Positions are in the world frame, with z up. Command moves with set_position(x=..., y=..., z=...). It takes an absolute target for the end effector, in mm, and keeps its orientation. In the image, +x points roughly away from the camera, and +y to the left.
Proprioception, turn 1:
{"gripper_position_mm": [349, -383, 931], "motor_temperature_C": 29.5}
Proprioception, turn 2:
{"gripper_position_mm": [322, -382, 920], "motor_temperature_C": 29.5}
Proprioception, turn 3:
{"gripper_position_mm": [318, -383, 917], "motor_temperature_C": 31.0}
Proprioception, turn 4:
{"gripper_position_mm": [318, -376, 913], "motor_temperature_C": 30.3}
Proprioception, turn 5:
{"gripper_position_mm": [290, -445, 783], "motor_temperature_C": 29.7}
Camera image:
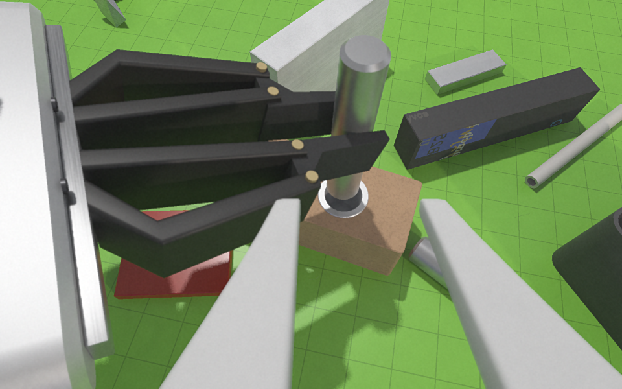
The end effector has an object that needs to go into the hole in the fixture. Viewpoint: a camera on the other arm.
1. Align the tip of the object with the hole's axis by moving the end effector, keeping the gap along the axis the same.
set_position(x=290, y=-446, z=783)
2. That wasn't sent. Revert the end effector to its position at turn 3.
set_position(x=318, y=-383, z=917)
